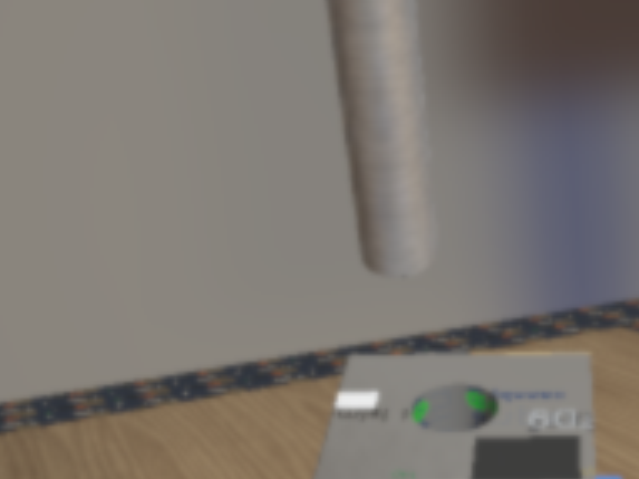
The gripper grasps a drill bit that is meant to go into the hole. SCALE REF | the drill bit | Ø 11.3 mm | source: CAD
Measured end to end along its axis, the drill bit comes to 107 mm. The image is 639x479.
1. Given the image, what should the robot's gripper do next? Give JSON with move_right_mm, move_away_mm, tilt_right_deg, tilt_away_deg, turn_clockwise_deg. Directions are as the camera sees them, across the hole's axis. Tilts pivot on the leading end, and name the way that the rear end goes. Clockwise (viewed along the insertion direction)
{"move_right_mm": 6.2, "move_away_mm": -6.4, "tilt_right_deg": 1, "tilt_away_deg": 15, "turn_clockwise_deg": 0}

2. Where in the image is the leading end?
[400, 257]

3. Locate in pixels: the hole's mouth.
[454, 407]

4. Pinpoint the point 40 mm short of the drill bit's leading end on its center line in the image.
[372, 19]

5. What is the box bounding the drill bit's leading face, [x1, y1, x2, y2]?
[369, 237, 430, 278]

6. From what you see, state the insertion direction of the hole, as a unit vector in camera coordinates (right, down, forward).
[0.06, 0.92, 0.38]

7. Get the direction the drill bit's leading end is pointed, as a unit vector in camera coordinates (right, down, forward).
[0.06, 0.80, 0.60]

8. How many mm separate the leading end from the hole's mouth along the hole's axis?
22 mm

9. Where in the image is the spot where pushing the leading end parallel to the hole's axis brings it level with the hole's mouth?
[411, 388]
